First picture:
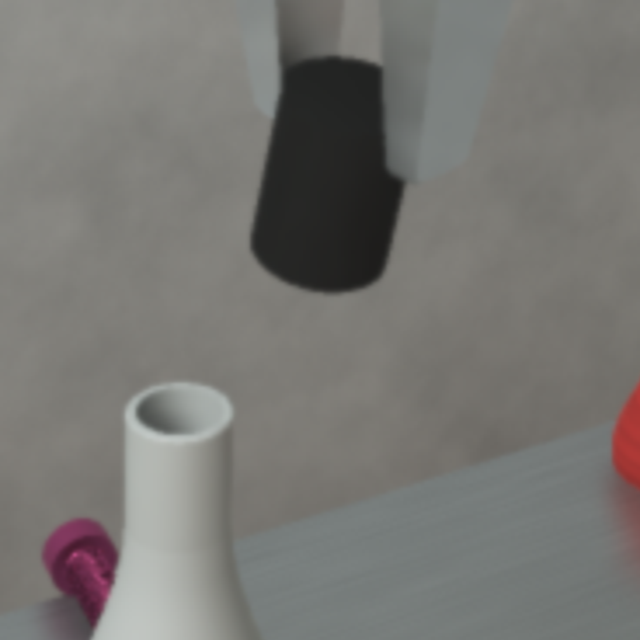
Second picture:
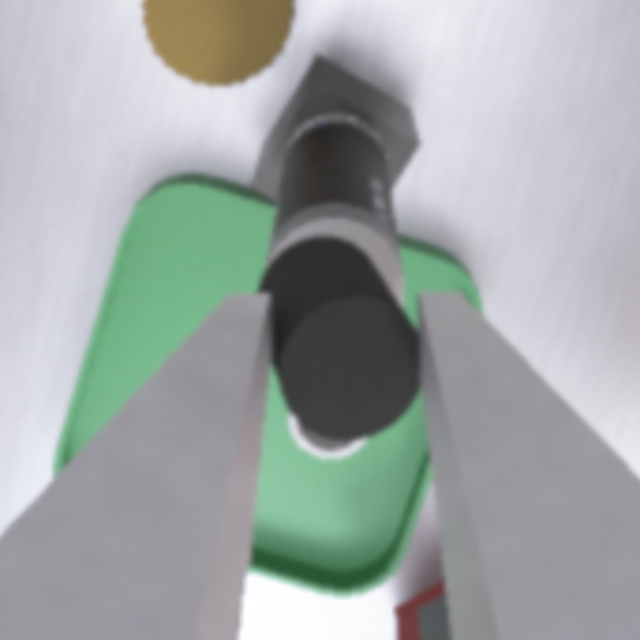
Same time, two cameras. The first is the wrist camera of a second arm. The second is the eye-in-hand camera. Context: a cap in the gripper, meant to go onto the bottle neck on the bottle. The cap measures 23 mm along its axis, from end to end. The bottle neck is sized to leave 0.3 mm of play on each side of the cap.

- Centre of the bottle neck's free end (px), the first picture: (179, 410)
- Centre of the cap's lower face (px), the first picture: (318, 252)
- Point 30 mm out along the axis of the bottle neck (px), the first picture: (182, 185)
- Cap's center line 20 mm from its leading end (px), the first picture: (347, 117)
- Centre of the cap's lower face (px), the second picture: (319, 297)
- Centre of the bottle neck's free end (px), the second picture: (331, 417)
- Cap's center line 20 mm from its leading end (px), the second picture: (347, 357)
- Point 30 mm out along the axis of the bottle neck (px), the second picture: (329, 538)
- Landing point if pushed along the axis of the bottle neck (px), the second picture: (321, 264)
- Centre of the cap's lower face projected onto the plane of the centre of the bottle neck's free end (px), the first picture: (315, 337)
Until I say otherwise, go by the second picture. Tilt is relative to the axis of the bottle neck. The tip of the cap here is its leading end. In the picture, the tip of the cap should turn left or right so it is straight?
right
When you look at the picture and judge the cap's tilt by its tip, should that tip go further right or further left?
The tip should go further right.
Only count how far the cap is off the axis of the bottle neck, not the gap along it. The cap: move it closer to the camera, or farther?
Farther
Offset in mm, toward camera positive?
23.7 mm
